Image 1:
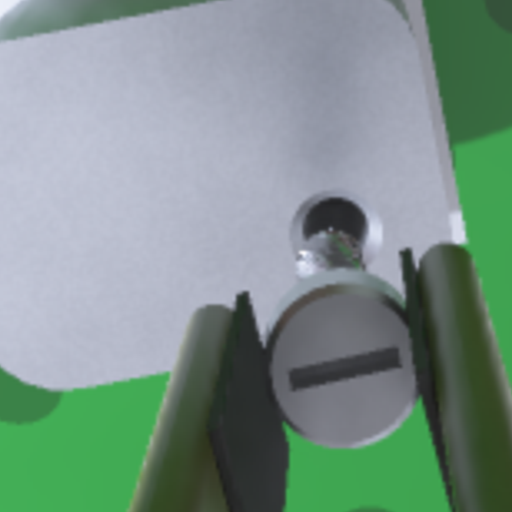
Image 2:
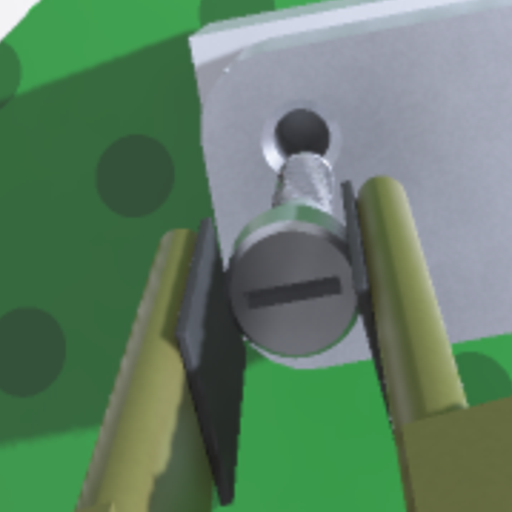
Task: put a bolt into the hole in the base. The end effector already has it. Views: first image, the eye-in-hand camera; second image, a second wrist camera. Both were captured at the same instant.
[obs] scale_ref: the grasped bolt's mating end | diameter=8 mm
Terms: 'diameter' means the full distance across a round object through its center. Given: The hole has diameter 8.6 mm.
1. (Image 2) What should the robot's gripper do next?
Swing the bolt's rear end 8° up in the image, pivoting on its tip. Shift the bolt 1 mm left and 3 mm up in the image. Then push it straight in.
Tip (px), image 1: [330, 262]
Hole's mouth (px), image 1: [336, 234]
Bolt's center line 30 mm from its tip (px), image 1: [342, 347]
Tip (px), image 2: [306, 179]
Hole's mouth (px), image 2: [301, 139]
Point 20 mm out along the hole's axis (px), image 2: [298, 164]
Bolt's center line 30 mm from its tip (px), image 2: [295, 269]
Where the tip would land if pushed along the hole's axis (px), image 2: [307, 159]
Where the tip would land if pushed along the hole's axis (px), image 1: [328, 212]
